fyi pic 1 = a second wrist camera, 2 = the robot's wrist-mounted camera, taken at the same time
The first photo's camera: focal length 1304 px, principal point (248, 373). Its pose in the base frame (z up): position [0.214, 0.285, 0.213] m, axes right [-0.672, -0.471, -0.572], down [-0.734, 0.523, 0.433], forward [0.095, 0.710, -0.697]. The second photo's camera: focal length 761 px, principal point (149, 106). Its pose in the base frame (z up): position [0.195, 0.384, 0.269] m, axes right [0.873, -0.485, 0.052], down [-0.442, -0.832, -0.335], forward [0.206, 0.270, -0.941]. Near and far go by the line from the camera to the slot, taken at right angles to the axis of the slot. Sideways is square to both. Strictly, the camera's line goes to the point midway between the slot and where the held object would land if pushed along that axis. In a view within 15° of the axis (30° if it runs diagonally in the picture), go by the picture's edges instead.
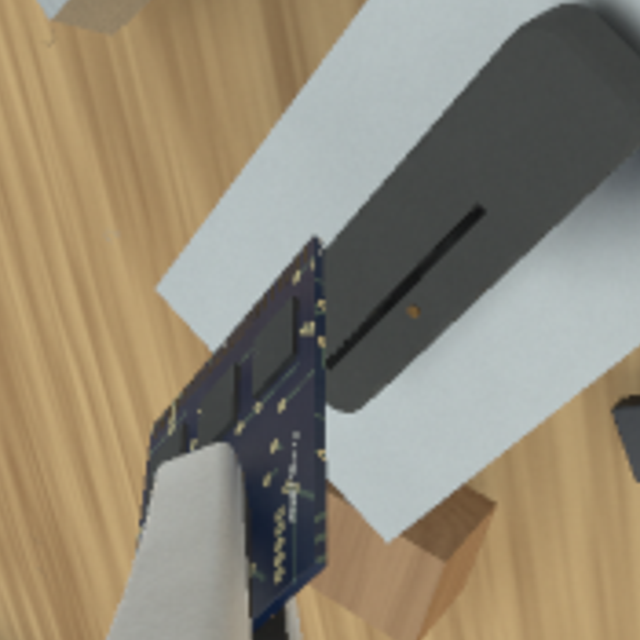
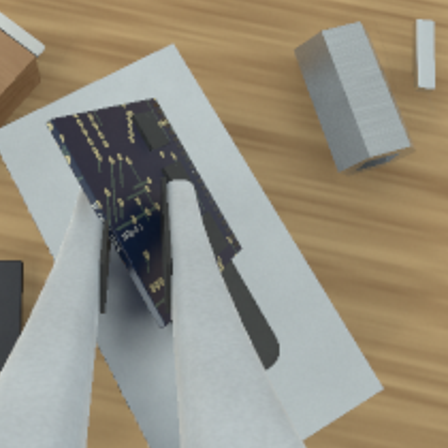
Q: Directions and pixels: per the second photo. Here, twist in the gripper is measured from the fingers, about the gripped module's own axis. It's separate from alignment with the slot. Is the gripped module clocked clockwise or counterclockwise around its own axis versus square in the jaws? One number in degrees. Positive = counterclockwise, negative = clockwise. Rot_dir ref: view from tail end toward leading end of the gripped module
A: 33
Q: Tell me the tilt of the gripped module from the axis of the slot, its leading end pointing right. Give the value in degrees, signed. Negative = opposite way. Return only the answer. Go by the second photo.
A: 24
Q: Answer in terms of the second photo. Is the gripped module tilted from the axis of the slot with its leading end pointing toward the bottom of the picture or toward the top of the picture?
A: up
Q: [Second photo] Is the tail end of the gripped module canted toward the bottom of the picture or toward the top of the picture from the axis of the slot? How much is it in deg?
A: down, 23°
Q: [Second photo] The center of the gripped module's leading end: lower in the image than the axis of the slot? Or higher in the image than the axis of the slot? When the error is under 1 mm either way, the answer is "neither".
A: higher
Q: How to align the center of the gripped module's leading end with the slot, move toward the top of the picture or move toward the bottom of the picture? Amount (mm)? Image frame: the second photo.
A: down, 6.3 mm
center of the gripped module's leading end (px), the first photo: (231, 338)
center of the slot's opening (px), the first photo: (398, 293)
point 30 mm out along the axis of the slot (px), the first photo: (294, 375)
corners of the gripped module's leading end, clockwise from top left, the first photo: (312, 234), (322, 240), (161, 428), (152, 424)
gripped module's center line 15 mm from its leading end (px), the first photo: (226, 413)
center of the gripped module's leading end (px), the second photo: (196, 173)
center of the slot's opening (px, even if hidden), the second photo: (157, 222)
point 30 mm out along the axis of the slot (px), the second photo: (164, 199)
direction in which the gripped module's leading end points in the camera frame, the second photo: [0.37, -0.08, 0.93]
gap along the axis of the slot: 32.6 mm
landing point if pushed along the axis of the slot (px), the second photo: (183, 201)
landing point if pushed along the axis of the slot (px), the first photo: (350, 254)
